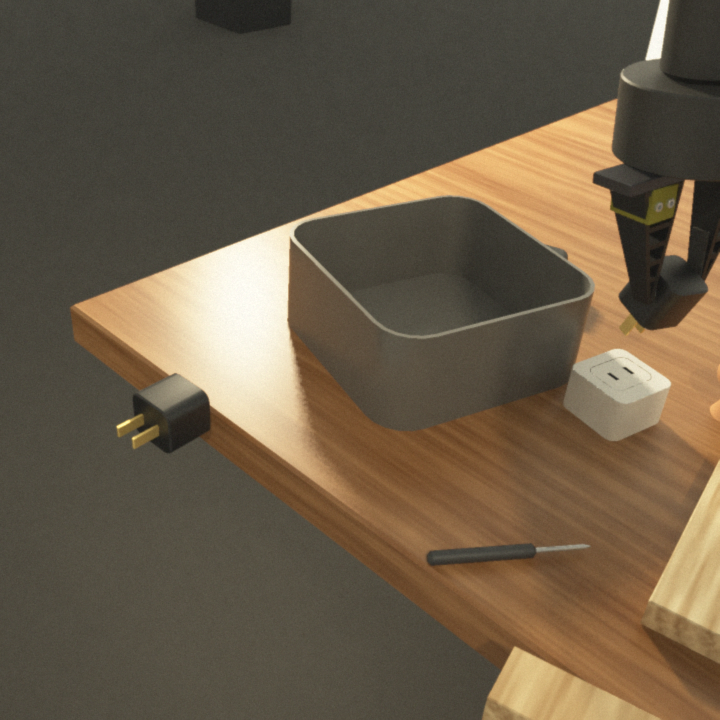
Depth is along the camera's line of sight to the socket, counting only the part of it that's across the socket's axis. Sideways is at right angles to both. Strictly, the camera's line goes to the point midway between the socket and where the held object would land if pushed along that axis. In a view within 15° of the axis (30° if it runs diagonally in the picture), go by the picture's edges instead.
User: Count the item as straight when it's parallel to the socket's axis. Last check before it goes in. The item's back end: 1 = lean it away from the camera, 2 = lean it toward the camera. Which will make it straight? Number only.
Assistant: 1

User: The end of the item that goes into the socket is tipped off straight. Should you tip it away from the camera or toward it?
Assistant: toward

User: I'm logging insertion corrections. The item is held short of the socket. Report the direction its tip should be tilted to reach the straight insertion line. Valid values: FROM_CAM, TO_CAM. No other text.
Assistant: TO_CAM

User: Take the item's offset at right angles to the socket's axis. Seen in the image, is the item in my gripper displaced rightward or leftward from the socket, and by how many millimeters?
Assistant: Leftward, 2 mm

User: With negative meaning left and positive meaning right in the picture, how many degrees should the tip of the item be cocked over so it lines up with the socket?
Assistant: 20°

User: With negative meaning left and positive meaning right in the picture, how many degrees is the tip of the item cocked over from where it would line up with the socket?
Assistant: -20°

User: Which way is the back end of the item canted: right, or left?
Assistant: It's canted right.

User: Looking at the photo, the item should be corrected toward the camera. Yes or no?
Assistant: No

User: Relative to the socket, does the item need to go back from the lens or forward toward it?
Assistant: Back from the lens, 5 mm.

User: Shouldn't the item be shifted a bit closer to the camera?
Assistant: No
